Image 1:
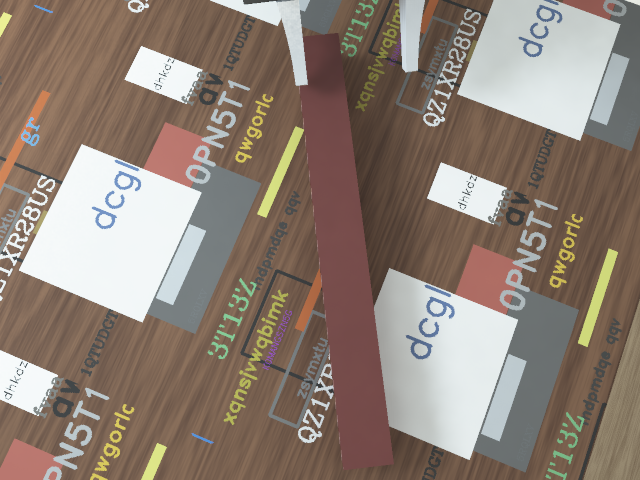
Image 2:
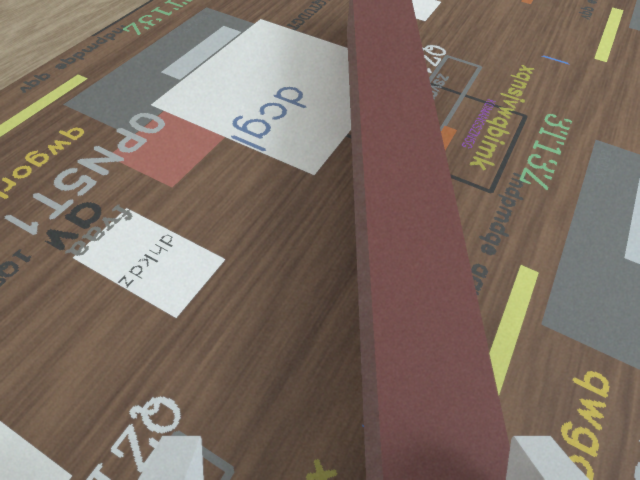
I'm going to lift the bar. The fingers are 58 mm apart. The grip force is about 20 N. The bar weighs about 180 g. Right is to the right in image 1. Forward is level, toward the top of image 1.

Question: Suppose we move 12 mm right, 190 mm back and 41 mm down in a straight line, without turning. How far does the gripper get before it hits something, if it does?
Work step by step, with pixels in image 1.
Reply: Path of the gripper's tip: [355, 76] to [375, 401]
Height above the table: 37 mm to -3 mm
After 22 mm, a finger hits the bar at [303, 117].
Answer: About 22 mm
